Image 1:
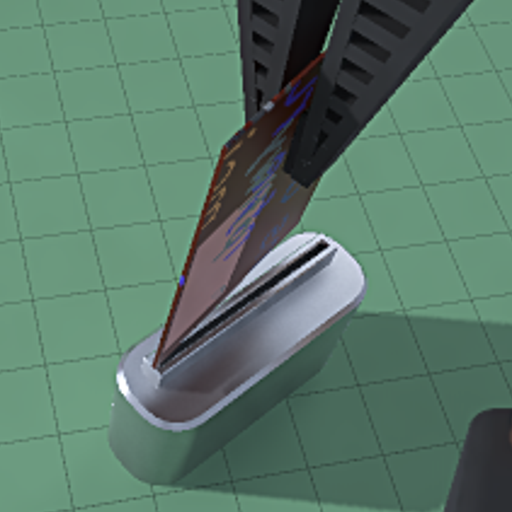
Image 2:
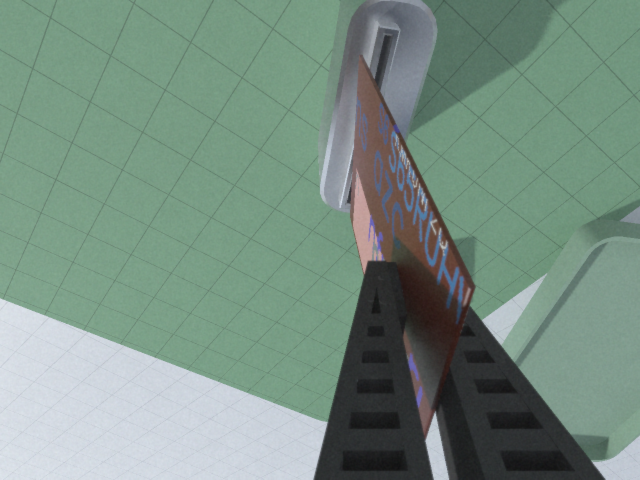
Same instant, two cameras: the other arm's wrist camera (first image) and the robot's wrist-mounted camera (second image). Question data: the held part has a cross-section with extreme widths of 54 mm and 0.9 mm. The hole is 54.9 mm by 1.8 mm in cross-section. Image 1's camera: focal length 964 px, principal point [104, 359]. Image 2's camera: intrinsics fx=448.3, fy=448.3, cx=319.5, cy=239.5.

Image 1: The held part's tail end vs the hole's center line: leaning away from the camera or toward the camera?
toward

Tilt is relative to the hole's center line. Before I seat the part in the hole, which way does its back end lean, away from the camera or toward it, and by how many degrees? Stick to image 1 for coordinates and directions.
Toward the camera, by 4 degrees.

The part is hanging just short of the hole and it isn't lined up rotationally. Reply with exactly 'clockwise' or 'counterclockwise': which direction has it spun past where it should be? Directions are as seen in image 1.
counterclockwise

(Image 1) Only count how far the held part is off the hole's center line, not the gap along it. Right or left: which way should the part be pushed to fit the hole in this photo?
It should be pushed to the right.

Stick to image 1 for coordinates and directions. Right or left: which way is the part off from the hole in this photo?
It's off to the left.

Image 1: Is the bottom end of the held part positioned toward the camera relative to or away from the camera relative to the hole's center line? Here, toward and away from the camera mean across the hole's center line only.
toward

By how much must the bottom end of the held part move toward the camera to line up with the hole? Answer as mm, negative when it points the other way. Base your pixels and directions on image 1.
-1.8

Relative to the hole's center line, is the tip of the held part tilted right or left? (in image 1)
left

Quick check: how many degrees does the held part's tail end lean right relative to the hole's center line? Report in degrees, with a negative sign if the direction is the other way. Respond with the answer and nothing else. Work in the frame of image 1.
3
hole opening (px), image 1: [245, 300]
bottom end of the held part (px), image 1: [227, 293]
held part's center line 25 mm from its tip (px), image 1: [250, 240]
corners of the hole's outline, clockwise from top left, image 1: [158, 358], [320, 242], [325, 246], [163, 363]
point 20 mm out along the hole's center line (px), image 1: [261, 254]
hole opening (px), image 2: [366, 130]
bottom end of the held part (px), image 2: [355, 145]
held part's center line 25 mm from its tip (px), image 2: [369, 191]
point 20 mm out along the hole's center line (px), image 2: [373, 161]
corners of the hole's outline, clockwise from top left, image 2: [384, 37], [390, 38], [352, 203], [346, 202]
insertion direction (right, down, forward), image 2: [-0.02, -0.61, 0.79]
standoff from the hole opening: 3.4 mm
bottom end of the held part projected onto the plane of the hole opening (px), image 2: [354, 140]
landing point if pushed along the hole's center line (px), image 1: [225, 300]
